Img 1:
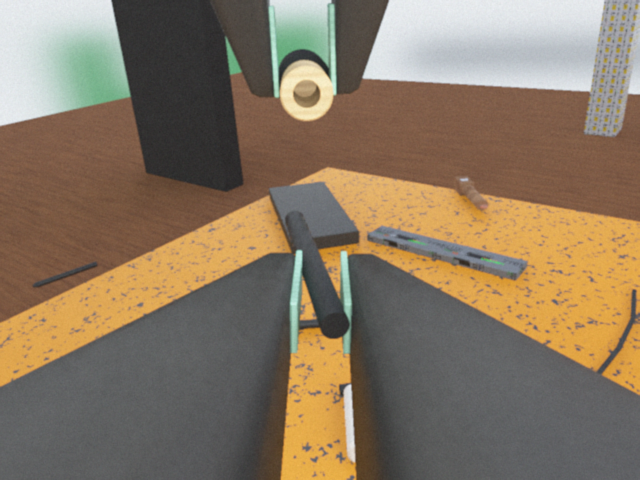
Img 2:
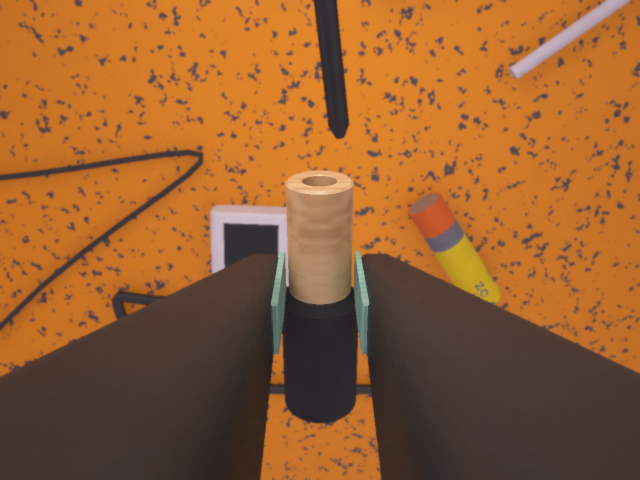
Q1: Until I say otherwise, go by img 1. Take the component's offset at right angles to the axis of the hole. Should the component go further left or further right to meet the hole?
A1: right
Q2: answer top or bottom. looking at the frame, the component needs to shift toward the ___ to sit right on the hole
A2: top
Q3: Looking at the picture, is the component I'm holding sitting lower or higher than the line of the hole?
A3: lower
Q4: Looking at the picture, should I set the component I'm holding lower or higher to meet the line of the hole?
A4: higher
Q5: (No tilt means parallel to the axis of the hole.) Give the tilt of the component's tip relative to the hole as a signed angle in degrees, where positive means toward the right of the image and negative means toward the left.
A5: -6.8°
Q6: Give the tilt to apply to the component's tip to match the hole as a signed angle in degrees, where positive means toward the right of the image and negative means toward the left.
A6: +6.8°
